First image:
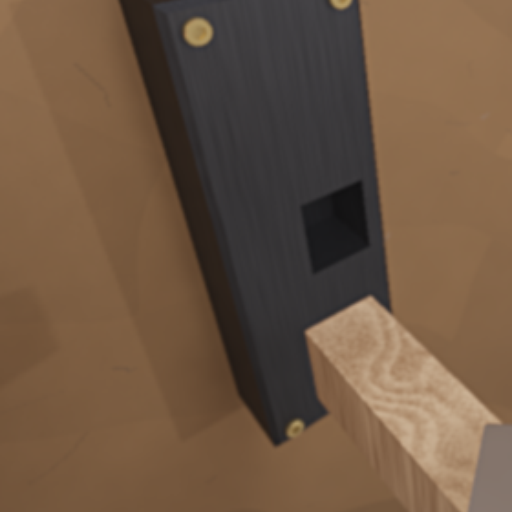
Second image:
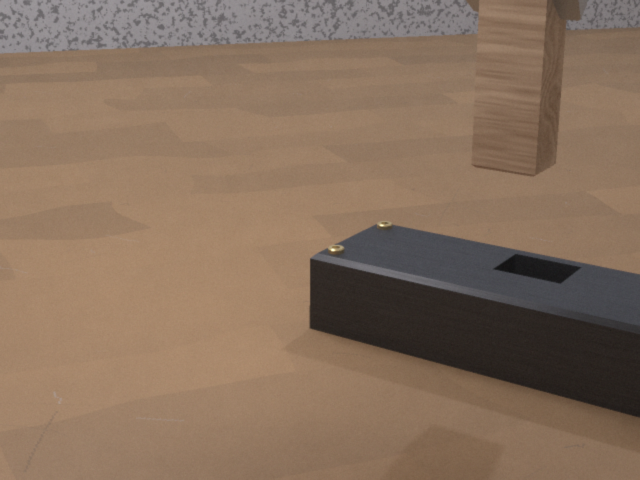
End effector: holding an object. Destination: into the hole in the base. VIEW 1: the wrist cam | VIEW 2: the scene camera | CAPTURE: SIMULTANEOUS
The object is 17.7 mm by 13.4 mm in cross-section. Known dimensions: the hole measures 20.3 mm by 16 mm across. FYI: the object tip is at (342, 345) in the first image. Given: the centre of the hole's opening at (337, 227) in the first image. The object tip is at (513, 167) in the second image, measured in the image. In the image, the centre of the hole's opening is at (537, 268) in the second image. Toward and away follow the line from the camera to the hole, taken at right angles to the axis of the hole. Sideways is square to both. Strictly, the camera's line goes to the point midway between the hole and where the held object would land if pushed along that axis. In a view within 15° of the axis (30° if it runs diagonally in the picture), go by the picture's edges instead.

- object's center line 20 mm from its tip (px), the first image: (403, 413)
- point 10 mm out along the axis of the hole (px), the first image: (360, 248)
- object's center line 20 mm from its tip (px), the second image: (518, 90)
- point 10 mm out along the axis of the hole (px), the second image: (539, 234)
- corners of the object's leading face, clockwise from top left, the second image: (475, 167), (495, 157), (551, 166), (533, 176)
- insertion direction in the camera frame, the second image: [-0.01, 0.95, 0.32]
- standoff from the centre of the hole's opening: 33.3 mm
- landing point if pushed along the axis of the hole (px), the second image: (505, 286)
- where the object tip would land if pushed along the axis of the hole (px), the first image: (261, 257)
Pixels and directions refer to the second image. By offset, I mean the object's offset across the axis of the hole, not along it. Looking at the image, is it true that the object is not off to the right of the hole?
Yes
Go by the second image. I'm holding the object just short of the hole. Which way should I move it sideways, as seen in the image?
Right.
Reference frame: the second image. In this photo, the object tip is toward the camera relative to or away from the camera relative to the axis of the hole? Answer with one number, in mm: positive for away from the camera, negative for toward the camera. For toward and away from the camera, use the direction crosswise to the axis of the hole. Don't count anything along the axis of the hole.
-16.8
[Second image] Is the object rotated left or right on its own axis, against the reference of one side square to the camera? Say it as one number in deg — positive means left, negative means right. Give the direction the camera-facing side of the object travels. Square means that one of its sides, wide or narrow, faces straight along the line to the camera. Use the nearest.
23
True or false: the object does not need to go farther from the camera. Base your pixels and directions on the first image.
False
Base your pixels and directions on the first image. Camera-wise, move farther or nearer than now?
Farther
